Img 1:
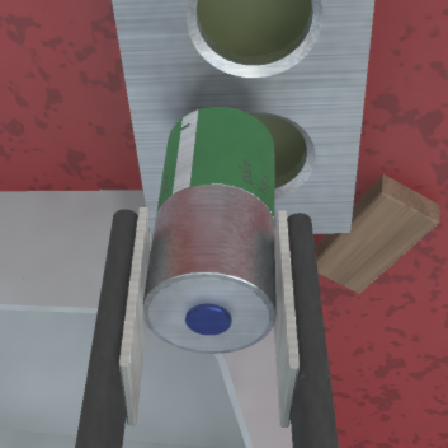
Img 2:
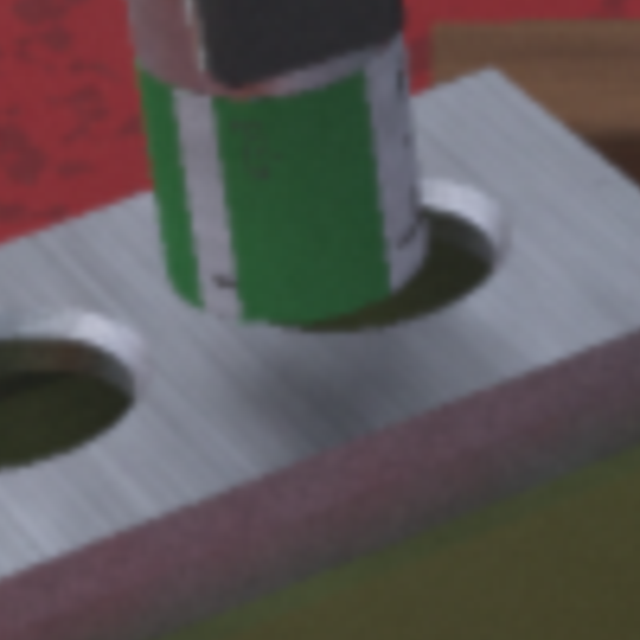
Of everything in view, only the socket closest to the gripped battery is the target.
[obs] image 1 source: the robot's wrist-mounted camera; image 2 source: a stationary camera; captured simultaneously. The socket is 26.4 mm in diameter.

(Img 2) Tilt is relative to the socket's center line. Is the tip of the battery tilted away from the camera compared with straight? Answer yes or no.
yes
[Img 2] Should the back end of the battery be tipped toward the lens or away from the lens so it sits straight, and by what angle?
Away from the lens, 2°
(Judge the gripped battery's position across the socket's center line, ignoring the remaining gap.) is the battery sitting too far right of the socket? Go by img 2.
no
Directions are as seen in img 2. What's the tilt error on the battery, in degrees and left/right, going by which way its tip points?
2° left
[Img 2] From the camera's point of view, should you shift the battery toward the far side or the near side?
The far side
